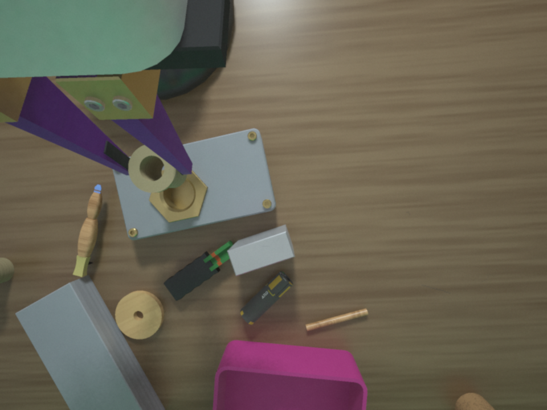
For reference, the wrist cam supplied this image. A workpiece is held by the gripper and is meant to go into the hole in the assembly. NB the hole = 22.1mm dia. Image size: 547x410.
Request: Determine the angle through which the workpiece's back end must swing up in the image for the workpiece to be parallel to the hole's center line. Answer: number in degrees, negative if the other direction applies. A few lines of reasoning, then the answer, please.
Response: Leading end at (172, 172)
20 mm back along its center line: (156, 169)
If it were straight, that would be at (156, 169)
The difference has a component of 0.0 px down in the image
At about 1.8 px/mm, that's 0.0 / 1.8 = 0.0 mm
Its back end leans asin(0.0 / 20) = 0° that way
Final answer: 0
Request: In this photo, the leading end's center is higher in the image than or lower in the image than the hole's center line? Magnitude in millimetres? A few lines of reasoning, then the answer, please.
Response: Leading end at (172, 172), hole at (177, 193)
Gap along the axis ≈ 13.9 mm
Pushed straight in, it lands at (181, 174)
Its miss has a component of 19.5 px up in the image
Scale that way ≈ 1.45 px/mm
Offset = 19.5 / 1.45 = 13.4 mm
Final answer: higher, 13.4 mm
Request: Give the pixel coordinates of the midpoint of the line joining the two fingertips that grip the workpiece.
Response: (160, 170)
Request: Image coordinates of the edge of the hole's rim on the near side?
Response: (193, 195)
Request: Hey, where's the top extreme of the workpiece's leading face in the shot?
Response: (173, 157)
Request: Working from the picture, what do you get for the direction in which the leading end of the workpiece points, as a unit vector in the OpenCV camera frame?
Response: [0.04, -0.03, 1.00]
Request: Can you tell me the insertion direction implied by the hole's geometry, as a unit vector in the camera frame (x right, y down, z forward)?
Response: [0.04, -0.03, 1.00]
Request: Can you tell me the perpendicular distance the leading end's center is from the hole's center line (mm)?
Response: 13.5 mm
